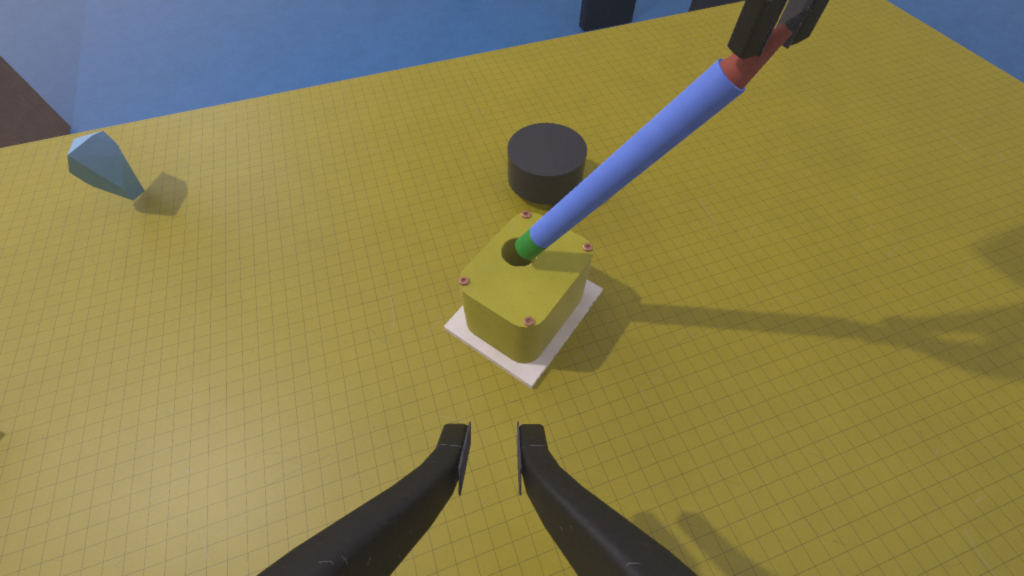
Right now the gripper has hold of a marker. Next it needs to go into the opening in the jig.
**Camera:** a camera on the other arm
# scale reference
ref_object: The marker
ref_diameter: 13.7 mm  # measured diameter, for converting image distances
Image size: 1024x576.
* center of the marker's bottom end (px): [524, 249]
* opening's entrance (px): [519, 251]
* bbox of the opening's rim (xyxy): [501, 237, 537, 266]
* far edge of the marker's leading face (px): [525, 241]
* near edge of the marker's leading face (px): [524, 258]
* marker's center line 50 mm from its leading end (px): [585, 198]
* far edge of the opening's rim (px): [520, 237]
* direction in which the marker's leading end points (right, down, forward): [-0.53, 0.39, 0.75]
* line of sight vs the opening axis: 38°
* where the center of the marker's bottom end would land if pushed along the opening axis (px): [524, 259]
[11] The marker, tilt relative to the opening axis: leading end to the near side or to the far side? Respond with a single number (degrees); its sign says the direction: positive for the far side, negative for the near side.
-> 3
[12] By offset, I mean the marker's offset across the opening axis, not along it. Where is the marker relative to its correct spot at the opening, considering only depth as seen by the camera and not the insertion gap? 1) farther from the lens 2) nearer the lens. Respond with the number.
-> 2
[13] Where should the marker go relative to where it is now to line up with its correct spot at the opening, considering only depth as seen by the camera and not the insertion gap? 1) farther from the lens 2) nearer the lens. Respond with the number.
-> 1
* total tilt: 33°
